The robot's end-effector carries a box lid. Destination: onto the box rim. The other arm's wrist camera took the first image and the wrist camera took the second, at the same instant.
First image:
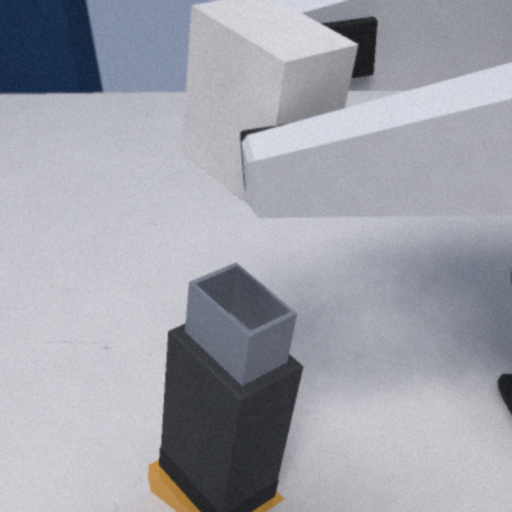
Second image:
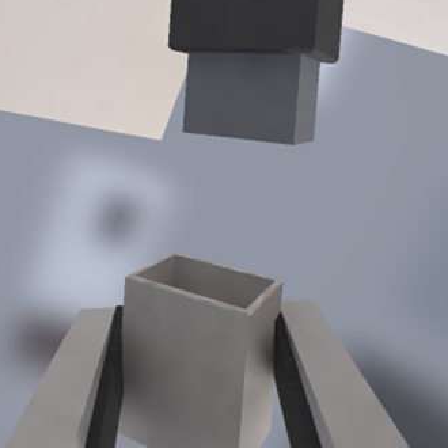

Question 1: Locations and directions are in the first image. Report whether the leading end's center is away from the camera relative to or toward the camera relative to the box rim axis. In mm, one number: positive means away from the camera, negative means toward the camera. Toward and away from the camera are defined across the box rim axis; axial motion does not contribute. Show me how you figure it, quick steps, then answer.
The first image: leading end at (253, 173), box rim at (242, 297)
The second image: leading end at (205, 278), box rim at (248, 136)
Let g be the gap along the axis, d the offset away from the first image's camera, and s the offset to the right in the first image
s ≈ -1.2 mm
In the first image it looks 24.0 mm out along the axis: 0.77 g + 0.64 d = 24.0
In the second image it looks -5.8 mm across the axis (right is positive): -0.92 d + 0.4 s = -5.8
Solving: g = 26.4 mm, d = 5.8 mm
Answer: 5.8

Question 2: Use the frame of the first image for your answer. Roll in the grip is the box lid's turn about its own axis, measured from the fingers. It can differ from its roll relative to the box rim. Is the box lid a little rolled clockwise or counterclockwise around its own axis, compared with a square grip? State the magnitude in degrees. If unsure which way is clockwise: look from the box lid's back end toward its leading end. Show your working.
Across its leading end, its midline runs from (220, 185) to (285, 162)
Square in the fingers, that would run from (211, 173) to (295, 173)
So it's rolled about 29° counterclockwise
Answer: counterclockwise, 29°

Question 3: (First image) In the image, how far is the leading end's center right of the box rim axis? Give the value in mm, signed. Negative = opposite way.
-1.2
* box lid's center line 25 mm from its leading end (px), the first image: (271, 48)
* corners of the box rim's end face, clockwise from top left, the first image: (188, 281), (236, 262), (297, 313), (249, 336)
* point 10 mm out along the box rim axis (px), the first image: (248, 259)
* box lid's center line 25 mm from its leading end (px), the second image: (195, 409)
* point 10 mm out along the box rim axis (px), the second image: (244, 191)
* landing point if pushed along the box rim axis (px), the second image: (216, 134)
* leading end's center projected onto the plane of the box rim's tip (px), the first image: (239, 279)
